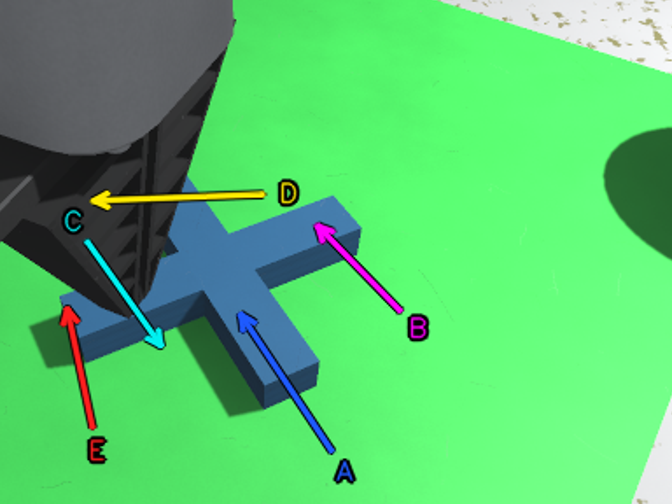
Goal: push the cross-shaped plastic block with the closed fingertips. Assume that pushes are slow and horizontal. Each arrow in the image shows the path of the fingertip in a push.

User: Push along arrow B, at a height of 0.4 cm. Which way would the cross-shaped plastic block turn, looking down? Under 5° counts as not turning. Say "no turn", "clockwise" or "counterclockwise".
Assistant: counterclockwise
